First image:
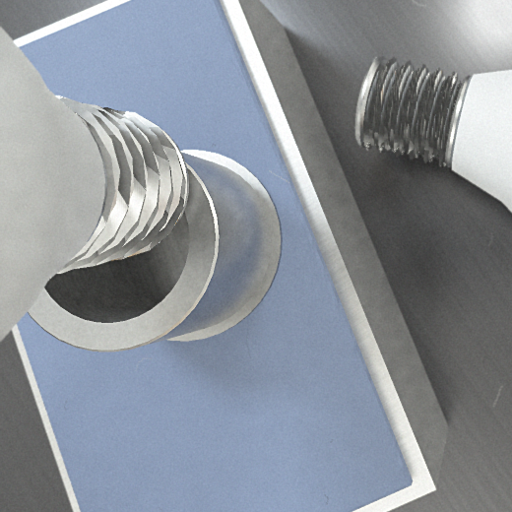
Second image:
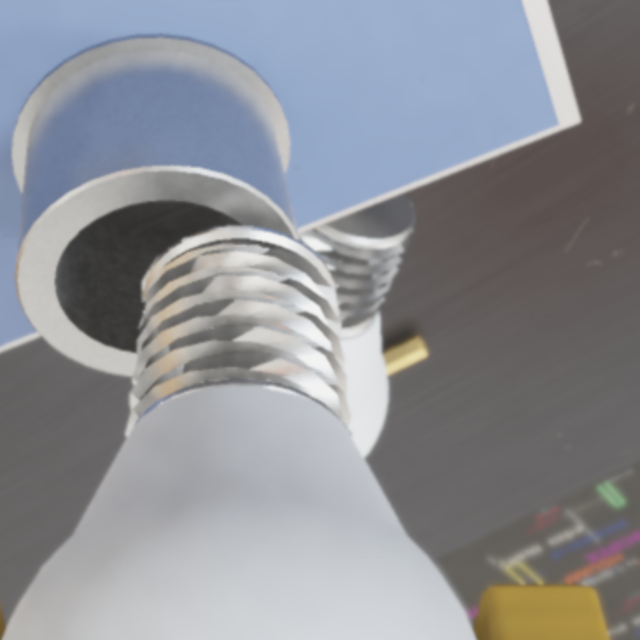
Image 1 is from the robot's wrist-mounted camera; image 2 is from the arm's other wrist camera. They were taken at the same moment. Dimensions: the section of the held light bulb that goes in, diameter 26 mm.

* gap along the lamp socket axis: 1.4 mm
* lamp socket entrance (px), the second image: (161, 282)

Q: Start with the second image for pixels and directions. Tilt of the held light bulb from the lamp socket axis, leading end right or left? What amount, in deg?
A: 6° right

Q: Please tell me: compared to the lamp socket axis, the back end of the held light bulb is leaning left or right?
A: left

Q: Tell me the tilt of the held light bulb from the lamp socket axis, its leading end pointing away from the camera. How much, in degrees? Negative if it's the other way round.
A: -1
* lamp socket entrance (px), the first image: (111, 242)

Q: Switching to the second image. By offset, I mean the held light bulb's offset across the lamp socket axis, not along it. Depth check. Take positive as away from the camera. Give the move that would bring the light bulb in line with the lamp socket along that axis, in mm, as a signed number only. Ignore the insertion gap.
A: -2.2
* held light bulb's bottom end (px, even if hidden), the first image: (119, 184)
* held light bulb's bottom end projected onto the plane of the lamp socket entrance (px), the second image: (238, 285)
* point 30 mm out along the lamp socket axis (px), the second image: (174, 474)
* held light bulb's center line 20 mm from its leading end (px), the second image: (239, 417)
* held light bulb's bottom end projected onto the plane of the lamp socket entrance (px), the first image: (124, 185)
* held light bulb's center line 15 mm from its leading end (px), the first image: (62, 184)

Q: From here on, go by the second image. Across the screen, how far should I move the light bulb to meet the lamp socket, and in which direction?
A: 9.9 mm to the left

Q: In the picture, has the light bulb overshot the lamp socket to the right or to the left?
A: It has overshot to the right.
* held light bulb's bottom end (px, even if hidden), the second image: (239, 293)

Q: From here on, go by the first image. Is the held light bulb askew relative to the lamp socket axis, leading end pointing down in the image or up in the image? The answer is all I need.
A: up

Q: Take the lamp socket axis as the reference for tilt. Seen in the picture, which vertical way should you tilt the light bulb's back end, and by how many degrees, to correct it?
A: Up, 6°
